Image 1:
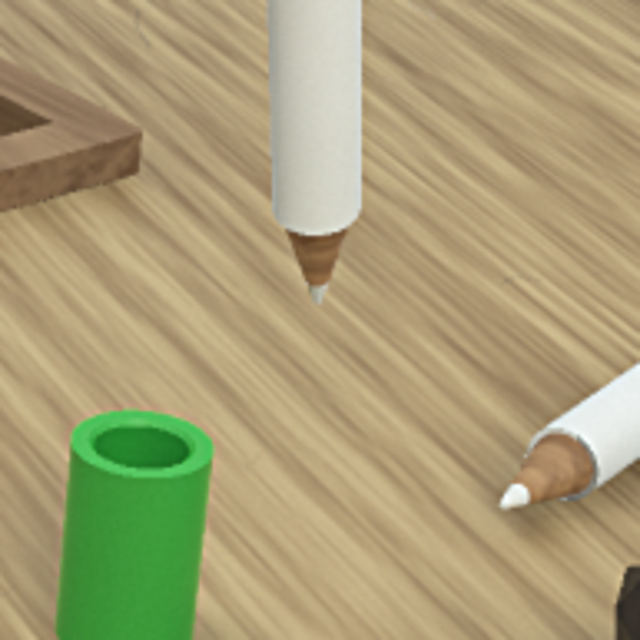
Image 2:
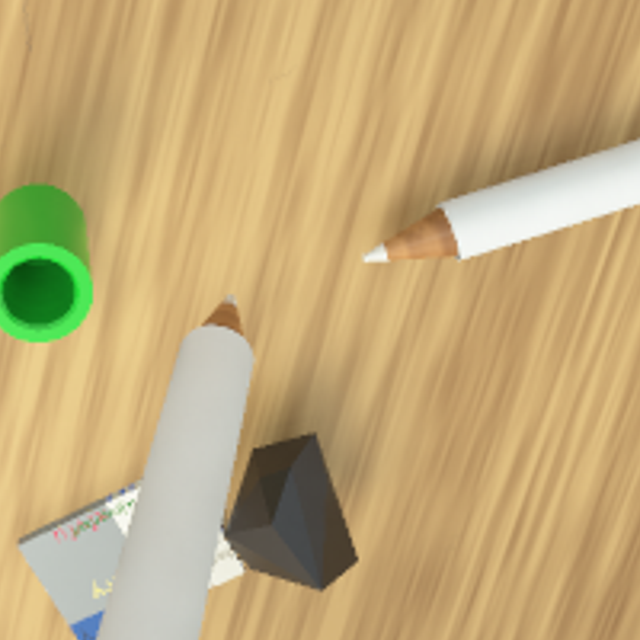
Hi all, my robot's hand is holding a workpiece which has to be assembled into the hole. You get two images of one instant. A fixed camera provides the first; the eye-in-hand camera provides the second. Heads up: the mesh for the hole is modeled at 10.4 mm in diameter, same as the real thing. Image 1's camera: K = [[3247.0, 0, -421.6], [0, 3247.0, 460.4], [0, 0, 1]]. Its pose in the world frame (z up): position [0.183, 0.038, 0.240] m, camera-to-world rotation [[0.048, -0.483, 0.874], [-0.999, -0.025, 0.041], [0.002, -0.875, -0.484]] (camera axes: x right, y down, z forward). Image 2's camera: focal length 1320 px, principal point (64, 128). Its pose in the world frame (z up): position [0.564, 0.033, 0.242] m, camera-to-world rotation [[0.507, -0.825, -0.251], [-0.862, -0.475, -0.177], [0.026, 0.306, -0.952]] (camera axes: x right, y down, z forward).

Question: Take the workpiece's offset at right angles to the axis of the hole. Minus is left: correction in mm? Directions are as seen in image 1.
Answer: -17 mm

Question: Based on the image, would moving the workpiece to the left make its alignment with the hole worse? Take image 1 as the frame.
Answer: No

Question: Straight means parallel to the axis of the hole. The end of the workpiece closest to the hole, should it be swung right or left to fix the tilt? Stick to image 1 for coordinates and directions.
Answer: It should be swung left.

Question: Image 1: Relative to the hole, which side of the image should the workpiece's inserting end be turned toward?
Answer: Left

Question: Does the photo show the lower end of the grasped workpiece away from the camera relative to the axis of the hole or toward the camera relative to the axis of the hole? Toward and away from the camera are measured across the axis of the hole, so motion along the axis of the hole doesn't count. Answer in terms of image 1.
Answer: away

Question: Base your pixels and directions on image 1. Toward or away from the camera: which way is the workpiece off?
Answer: Away from the camera

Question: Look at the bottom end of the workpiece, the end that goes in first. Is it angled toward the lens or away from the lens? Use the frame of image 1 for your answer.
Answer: away

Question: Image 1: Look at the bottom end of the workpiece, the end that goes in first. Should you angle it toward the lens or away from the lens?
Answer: toward
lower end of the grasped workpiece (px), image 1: (317, 301)
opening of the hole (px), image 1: (142, 443)
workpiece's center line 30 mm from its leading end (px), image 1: (314, 89)
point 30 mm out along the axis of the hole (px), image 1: (166, 190)
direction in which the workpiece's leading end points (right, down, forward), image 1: [0.17, 0.71, 0.68]
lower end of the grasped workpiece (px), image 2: (231, 296)
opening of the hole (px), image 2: (38, 293)
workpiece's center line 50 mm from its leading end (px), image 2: (165, 565)
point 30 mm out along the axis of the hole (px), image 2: (40, 399)
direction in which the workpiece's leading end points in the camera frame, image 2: [0.24, -0.43, 0.87]
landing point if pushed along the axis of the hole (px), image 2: (220, 267)
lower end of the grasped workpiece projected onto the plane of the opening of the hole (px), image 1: (307, 378)

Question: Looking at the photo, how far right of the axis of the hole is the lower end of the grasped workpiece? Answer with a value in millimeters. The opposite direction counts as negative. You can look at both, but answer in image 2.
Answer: +26

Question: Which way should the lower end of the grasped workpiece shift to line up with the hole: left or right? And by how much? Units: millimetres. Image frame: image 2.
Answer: left, 26 mm
